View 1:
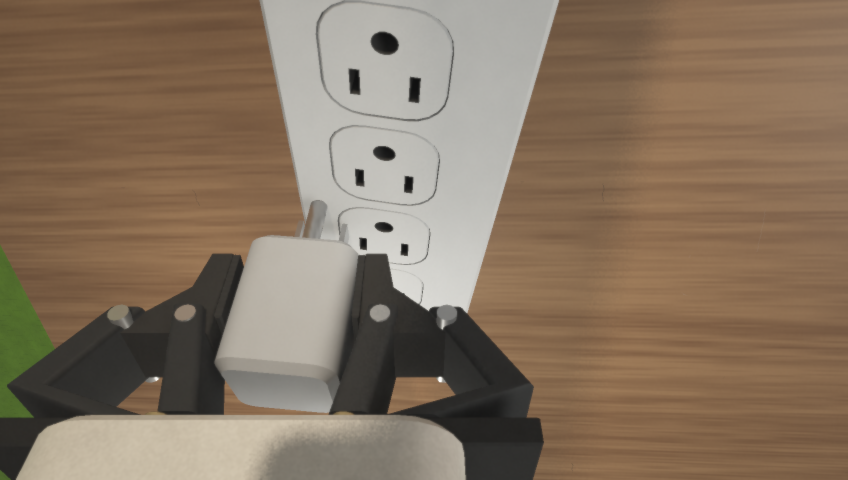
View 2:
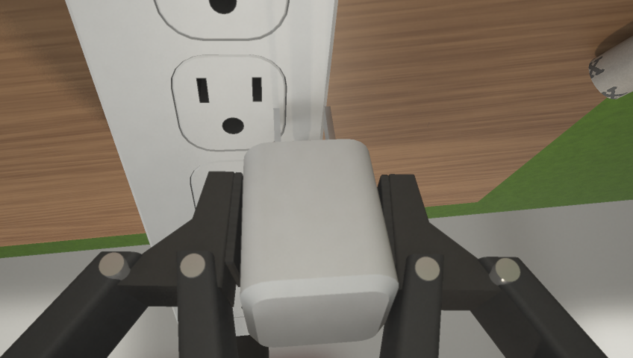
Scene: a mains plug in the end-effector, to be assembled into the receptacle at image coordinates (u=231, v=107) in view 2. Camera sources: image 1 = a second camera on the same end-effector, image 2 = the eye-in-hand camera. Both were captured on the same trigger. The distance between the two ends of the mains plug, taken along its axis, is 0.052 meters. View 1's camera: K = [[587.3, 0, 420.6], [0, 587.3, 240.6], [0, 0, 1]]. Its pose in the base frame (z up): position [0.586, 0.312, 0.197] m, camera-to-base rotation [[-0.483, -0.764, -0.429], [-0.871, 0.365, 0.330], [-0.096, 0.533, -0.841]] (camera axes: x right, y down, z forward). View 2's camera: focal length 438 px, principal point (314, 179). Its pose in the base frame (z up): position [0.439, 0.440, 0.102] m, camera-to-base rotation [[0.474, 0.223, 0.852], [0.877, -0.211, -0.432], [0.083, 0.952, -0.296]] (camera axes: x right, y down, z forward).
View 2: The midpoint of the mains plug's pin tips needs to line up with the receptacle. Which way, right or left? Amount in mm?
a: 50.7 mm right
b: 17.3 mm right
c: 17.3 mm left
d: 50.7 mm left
c

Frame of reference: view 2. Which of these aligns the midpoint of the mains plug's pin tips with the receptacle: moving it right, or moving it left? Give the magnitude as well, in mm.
17.3 mm left

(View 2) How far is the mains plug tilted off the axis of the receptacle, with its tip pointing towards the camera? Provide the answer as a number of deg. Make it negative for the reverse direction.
3

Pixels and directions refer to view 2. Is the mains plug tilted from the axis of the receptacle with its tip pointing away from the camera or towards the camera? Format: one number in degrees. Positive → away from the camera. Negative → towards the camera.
-3

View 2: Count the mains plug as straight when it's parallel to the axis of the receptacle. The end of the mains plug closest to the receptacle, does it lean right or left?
It leans right.

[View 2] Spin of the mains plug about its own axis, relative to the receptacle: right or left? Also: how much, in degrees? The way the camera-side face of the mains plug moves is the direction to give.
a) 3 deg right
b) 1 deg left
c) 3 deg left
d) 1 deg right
c

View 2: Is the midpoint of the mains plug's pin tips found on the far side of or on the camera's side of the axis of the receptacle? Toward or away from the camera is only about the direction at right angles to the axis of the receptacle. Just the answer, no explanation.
Far side
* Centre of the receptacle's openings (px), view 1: (383, 238)
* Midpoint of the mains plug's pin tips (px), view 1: (322, 217)
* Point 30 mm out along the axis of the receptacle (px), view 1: (365, 331)
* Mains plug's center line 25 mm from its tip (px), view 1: (304, 292)
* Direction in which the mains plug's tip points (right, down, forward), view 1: [0.09, -0.82, 0.57]
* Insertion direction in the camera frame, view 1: [0.13, -0.84, 0.53]
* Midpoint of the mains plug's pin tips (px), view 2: (301, 130)
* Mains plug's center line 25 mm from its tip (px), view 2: (308, 206)
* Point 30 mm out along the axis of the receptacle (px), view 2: (231, 199)
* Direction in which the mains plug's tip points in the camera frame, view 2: [-0.08, -0.77, 0.64]
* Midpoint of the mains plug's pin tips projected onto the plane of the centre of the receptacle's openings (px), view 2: (301, 128)
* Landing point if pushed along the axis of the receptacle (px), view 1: (322, 215)
